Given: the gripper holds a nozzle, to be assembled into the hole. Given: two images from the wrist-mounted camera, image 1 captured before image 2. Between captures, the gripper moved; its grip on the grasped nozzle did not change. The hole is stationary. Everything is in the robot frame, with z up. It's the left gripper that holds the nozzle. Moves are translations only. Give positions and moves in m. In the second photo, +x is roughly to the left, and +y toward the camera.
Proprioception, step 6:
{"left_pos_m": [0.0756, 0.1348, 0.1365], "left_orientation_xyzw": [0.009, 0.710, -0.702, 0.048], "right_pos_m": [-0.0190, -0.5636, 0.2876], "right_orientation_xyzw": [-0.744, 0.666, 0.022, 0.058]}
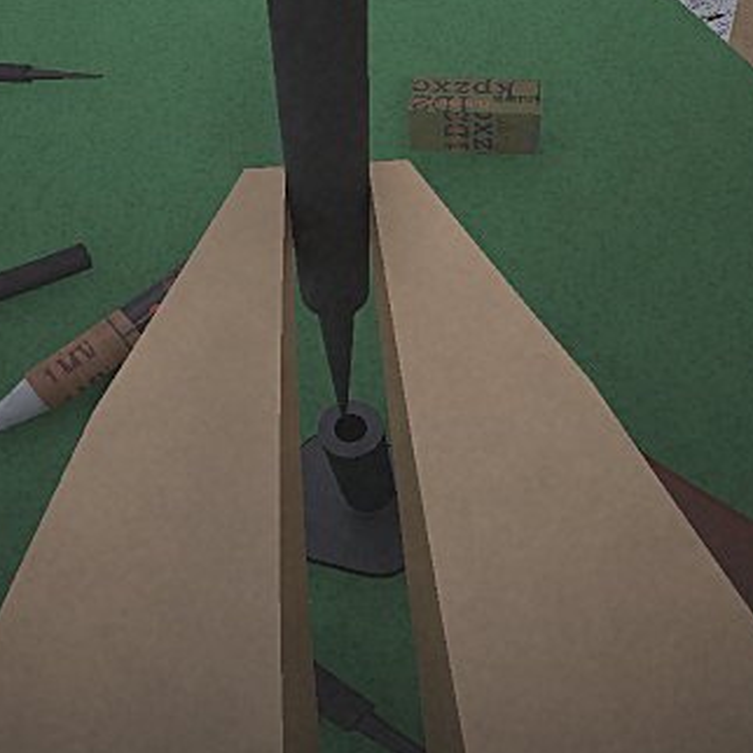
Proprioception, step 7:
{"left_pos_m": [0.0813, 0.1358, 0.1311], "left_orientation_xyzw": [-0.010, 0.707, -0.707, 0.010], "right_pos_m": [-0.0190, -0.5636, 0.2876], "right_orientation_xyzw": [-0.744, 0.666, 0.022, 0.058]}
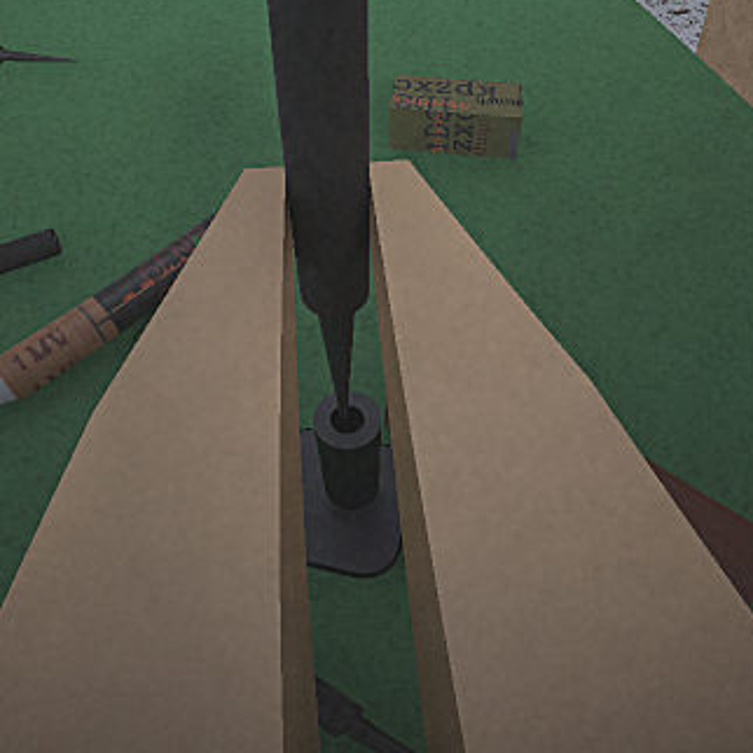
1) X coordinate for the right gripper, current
-0.0190 m
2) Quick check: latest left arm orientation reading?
[-0.010, 0.707, -0.707, 0.010]
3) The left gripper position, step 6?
[0.0756, 0.1348, 0.1365]
